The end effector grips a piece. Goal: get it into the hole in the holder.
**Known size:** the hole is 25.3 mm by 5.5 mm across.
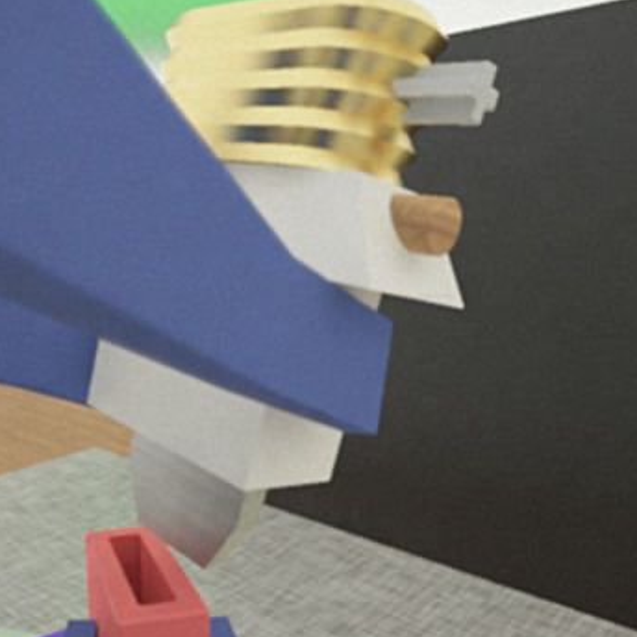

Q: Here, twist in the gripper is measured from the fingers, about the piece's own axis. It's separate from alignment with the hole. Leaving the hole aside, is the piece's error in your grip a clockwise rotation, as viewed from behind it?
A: No
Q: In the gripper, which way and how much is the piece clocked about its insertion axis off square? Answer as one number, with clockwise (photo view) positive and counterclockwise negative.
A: -2°
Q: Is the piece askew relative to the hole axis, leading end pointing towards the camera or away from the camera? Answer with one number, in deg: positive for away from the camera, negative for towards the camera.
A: 3
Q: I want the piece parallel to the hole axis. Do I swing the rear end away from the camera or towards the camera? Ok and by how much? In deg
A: away, 3°
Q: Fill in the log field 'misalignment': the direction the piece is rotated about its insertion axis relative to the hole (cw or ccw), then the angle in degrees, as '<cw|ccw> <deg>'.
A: ccw 27
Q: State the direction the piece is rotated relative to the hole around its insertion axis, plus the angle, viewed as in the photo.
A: counterclockwise, 27°
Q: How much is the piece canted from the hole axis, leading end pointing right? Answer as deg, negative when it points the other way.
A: -13
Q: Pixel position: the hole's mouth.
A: (138, 565)
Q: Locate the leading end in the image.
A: (175, 543)
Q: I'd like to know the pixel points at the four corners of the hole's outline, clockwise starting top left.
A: (107, 536), (139, 533), (178, 601), (138, 606)
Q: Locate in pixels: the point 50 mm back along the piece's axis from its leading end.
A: (253, 210)
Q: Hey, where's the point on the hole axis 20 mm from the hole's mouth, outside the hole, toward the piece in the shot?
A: (134, 437)
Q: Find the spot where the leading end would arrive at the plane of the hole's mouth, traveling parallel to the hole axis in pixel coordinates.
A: (176, 562)
